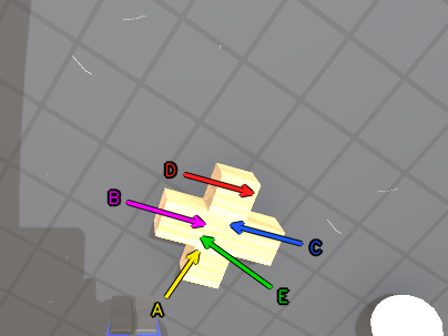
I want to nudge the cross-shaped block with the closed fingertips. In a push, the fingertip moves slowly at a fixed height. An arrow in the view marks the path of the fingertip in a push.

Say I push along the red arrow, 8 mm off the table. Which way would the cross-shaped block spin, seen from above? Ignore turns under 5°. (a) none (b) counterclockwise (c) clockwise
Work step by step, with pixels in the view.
The push goes from (185, 174) to (251, 192).
In the view, it goes mostly right.
The center of mass is at (217, 226).
The push's line passes above the center of mass.
Pushing right, above the center of mass, turns it clockwise.
Answer: c
